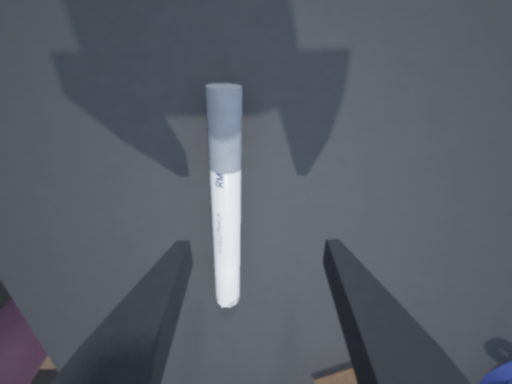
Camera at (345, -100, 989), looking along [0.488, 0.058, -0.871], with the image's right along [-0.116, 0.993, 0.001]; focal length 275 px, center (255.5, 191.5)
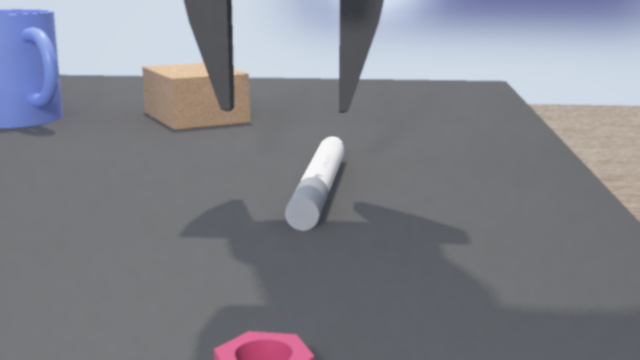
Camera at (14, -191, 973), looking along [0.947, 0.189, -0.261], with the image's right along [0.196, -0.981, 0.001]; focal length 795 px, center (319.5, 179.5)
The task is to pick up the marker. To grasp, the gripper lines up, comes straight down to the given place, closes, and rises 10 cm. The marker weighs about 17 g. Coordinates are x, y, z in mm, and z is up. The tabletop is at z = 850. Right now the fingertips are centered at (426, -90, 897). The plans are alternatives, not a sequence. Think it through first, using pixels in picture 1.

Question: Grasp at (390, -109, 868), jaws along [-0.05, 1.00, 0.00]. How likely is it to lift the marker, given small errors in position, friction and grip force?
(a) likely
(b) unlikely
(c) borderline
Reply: Open fingertips: (160, 141) and (286, 149)
Their height above the table: 18 mm
Way in: clear.
Between the pads: nothing. They close 2 mm short of it.
Answer: b

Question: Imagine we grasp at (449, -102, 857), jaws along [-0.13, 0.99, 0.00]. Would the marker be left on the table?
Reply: Open fingertips: (183, 233) and (280, 232)
Their height above the table: 7 mm
Way in: clear.
The fingers overlap it by 9 mm from their tips.
Width at the pads: 15 mm
Once gripped, the pads press on it head-on.
Weight: about 17 g
Center of mass: (226, 214), 14 mm horizontally from the middle of where it's gripped
The pads can hold that.
Answer: No.
